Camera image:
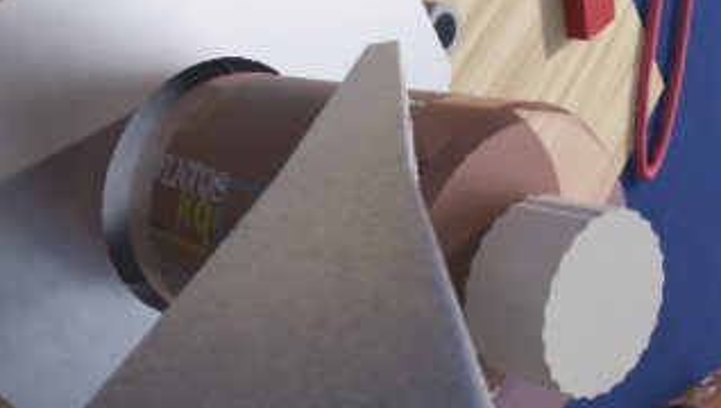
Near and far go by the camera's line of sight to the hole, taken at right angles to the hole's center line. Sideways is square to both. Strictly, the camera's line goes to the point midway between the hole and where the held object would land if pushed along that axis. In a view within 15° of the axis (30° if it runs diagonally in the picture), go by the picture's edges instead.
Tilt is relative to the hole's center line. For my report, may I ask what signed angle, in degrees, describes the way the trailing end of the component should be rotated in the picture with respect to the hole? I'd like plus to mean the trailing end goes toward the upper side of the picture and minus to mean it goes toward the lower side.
-2.4°
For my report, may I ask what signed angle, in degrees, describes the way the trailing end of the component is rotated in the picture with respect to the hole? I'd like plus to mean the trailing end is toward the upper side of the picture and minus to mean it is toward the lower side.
+2.4°
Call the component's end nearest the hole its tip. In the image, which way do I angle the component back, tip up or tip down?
Tip up
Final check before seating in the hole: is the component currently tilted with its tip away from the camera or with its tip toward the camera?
It is tilted with its tip 10.3° away from the camera.
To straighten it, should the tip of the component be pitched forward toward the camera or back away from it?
The tip should be pitched forward toward the camera.
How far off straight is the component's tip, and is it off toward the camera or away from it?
10.3°, away from the camera
